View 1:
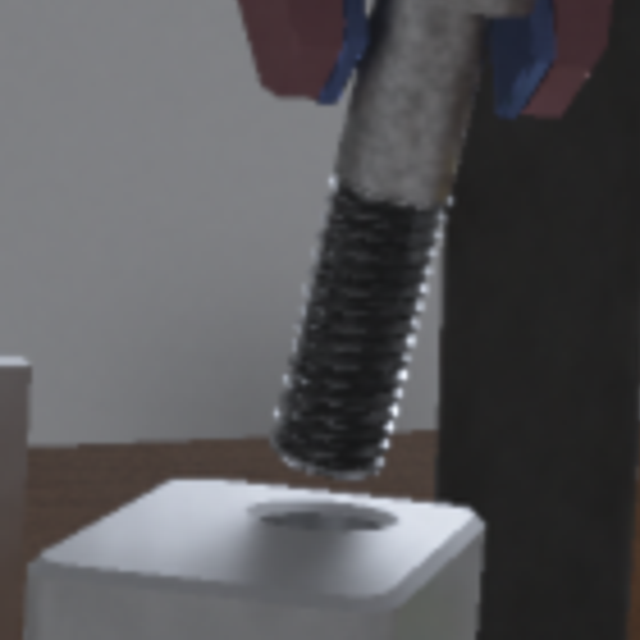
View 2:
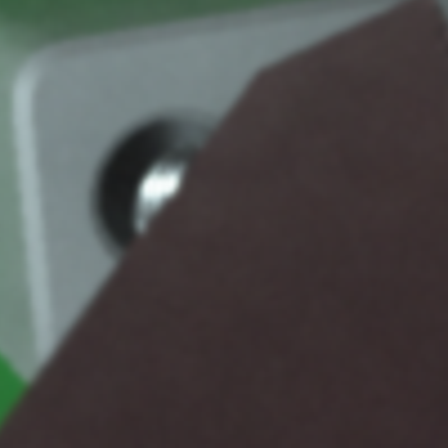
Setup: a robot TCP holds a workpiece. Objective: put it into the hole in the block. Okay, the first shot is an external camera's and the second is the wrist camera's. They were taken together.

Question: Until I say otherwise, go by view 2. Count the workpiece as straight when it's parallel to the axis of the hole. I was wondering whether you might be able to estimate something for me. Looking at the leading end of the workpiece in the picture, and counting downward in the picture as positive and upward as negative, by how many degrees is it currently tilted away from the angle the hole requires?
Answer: +11.9°

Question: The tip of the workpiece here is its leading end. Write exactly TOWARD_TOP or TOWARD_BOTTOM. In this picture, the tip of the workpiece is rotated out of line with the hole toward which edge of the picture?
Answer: TOWARD_BOTTOM

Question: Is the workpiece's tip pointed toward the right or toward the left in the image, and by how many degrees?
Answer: Toward the left, 7.7°

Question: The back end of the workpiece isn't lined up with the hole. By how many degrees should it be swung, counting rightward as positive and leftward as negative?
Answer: -7.7°
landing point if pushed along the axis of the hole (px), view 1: (321, 514)
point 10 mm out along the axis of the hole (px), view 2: (213, 219)
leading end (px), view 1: (325, 456)

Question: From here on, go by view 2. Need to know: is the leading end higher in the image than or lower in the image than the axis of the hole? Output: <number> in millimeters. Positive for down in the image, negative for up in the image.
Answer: 0
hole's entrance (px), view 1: (322, 515)
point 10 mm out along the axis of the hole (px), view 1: (329, 418)
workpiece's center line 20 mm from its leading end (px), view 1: (369, 273)
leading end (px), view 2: (194, 211)
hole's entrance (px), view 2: (173, 193)
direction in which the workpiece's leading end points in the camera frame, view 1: [-0.27, 0.90, 0.33]
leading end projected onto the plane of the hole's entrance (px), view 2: (170, 195)

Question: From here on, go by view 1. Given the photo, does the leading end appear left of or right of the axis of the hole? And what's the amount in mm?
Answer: 0 mm

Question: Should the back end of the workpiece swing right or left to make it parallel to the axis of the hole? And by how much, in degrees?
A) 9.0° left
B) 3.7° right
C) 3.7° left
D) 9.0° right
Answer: A

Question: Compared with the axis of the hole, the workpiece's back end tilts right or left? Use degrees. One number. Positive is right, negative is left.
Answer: +9.0
